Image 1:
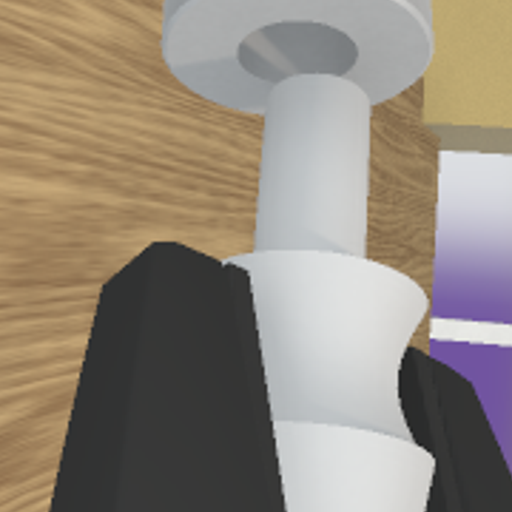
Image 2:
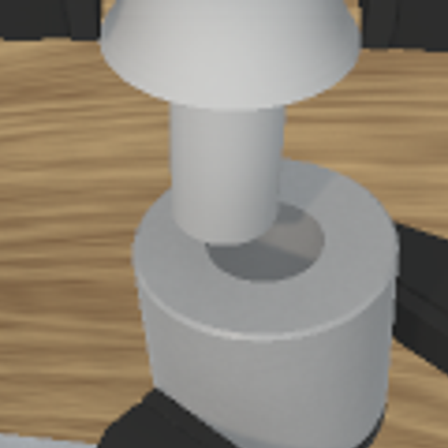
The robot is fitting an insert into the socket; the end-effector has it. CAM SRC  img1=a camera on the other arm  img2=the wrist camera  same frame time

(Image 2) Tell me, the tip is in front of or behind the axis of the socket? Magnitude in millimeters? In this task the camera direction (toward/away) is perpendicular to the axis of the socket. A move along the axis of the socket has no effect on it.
behind, 1 mm
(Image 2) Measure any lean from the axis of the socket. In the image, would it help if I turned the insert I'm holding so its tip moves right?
Yes
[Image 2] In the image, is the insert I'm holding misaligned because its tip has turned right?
No
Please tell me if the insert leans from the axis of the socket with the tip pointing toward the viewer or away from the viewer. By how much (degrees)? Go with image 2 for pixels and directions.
0°
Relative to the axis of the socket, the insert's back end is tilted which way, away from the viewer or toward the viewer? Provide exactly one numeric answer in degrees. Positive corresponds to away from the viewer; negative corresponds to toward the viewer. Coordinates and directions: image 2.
0
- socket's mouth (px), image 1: [297, 54]
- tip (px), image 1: [318, 101]
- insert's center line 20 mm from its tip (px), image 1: [306, 310]
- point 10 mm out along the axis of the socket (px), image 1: [297, 154]
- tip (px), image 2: [224, 211]
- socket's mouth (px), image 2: [265, 240]
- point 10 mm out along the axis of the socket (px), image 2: [260, 156]
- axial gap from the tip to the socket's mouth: 3 mm
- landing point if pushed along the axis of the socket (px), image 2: [226, 235]
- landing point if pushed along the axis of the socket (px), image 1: [318, 72]
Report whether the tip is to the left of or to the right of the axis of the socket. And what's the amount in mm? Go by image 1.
right, 2 mm
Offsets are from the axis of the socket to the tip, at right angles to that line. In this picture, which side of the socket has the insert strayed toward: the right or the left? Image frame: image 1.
It has strayed toward the right.
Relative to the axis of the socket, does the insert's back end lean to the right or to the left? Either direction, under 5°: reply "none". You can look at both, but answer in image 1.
none
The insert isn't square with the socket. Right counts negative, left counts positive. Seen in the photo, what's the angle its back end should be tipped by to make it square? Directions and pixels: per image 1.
-3°
